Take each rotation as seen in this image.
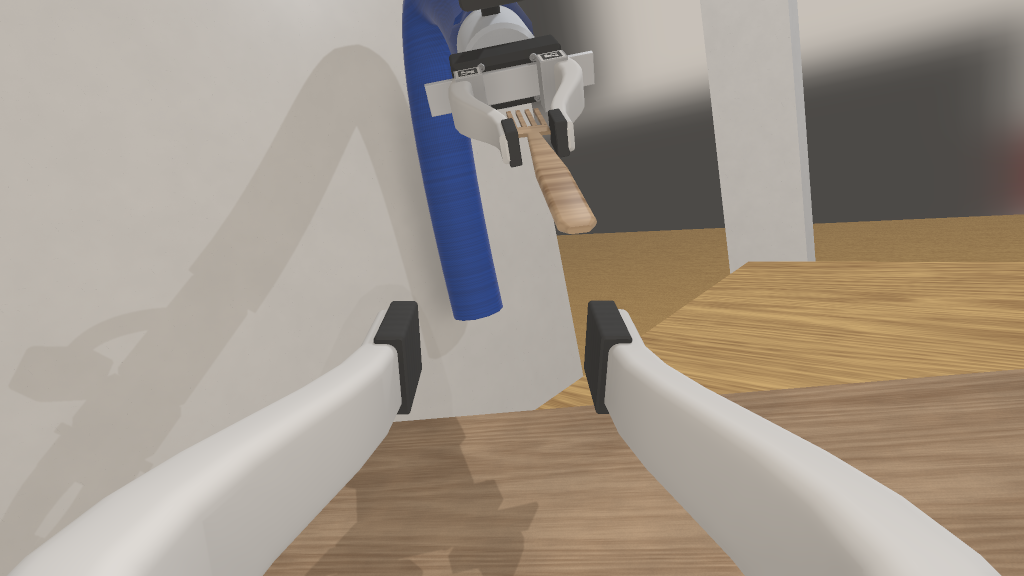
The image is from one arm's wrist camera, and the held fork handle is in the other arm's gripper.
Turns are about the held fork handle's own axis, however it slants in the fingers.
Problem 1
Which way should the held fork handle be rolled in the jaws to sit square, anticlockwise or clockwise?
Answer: anticlockwise
